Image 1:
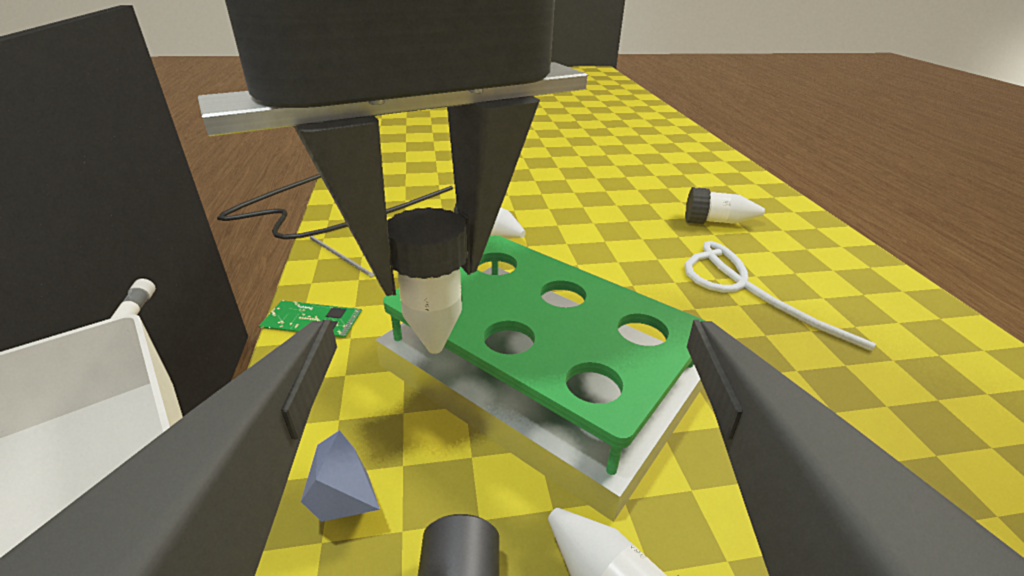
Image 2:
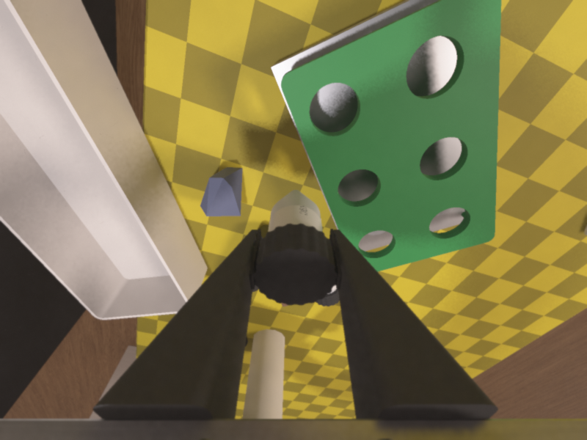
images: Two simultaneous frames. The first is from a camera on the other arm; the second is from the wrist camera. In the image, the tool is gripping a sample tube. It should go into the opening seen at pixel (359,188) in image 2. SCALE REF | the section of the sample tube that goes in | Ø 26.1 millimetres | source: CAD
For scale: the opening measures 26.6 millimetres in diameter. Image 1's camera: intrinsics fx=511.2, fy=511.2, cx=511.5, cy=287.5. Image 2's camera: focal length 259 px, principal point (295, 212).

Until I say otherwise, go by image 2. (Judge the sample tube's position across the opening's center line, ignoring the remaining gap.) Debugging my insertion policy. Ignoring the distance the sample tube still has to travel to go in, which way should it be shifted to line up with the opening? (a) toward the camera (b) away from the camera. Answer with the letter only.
b

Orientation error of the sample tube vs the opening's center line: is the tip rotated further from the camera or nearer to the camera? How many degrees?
0°

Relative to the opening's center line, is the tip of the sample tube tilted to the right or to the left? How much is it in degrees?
0°
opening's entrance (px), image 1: (509, 336)
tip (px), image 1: (435, 349)
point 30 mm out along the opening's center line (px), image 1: (510, 288)
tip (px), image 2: (295, 194)
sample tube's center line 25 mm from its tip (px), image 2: (295, 218)
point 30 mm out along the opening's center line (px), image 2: (370, 216)
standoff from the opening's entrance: 7.8 mm
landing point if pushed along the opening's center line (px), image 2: (295, 188)
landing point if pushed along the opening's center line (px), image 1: (436, 361)

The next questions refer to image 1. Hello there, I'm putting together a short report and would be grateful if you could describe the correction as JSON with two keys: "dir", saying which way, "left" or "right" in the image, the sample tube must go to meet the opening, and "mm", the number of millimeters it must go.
{"dir": "right", "mm": 36.2}

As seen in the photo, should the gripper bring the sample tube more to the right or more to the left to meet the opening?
It should bring it more to the right.

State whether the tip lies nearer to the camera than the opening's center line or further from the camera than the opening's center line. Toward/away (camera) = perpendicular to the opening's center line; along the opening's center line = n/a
nearer

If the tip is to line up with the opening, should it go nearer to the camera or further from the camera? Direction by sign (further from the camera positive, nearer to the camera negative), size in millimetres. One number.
+16.4
